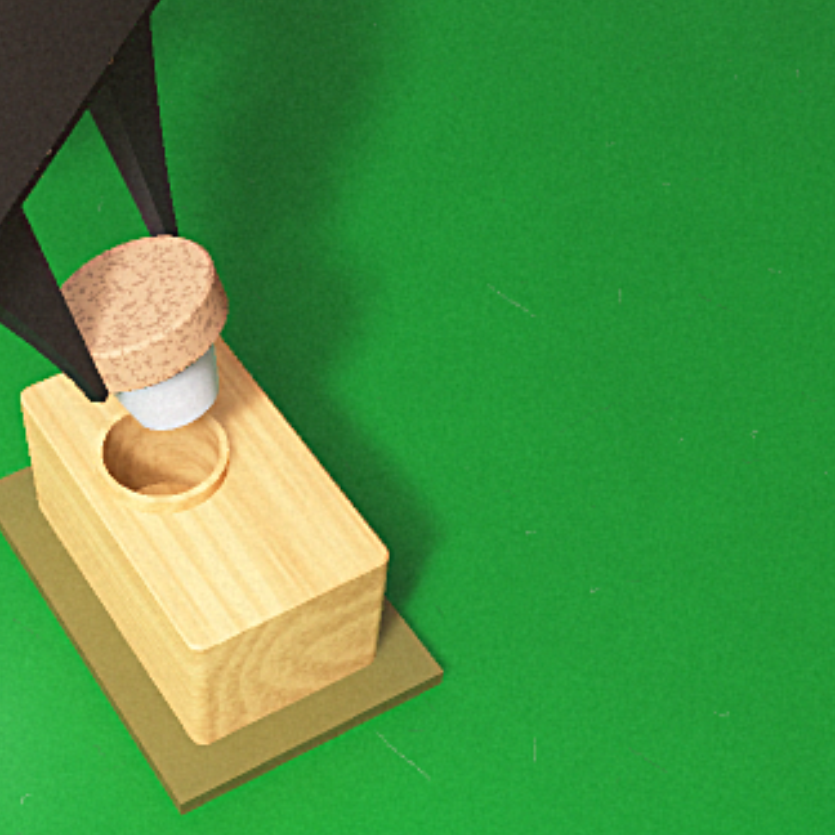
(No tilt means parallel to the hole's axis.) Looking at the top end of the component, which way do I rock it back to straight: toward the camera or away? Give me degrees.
Toward the camera, 8°
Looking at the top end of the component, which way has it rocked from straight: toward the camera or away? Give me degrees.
Away from the camera, 8°
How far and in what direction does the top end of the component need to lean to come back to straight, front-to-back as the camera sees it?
8° toward the camera
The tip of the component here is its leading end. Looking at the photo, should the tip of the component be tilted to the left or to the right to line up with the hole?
To the left.
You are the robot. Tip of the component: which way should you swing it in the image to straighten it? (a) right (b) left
b
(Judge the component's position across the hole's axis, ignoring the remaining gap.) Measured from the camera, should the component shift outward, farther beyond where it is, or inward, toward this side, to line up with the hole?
Outward
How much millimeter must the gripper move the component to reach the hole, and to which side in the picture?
5 mm to the left
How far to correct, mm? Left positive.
5 mm
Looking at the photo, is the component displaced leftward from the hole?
No
